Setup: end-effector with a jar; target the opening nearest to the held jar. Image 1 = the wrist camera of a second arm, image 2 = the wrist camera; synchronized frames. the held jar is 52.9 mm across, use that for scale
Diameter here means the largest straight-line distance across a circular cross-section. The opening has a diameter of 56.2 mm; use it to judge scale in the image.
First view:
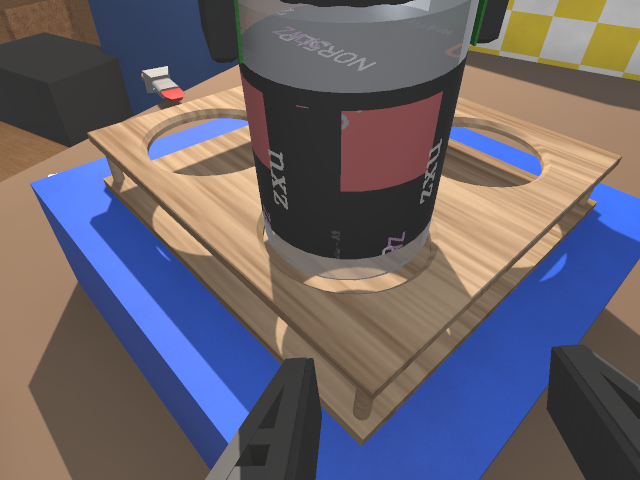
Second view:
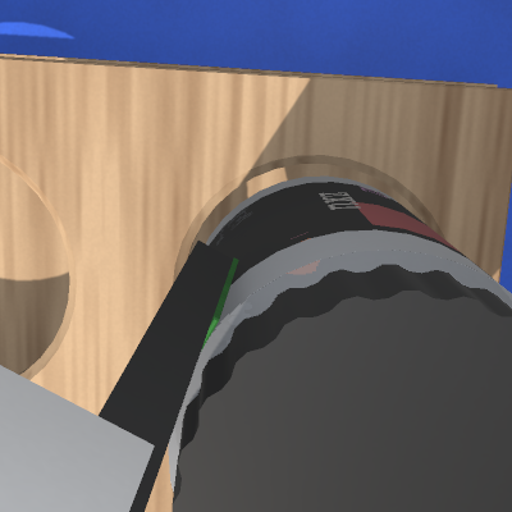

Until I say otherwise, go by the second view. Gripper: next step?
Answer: Tilt the jar's back end 5° left, pivoting on its leading end. Then guide it straight in.
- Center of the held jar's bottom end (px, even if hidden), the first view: (345, 221)
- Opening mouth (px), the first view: (347, 226)
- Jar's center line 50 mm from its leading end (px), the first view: (349, 74)
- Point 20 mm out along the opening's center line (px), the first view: (351, 175)
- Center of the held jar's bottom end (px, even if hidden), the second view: (317, 300)
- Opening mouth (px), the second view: (314, 296)
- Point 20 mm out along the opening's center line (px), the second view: (315, 326)
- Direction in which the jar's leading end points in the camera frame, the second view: [-0.09, -0.23, 0.97]
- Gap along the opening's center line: 2.5 mm
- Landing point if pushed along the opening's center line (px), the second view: (317, 297)
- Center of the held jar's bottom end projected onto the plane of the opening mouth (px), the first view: (345, 227)
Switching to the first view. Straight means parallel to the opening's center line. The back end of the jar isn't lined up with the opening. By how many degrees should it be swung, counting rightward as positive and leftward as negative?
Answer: +3°
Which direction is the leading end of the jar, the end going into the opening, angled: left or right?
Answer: right
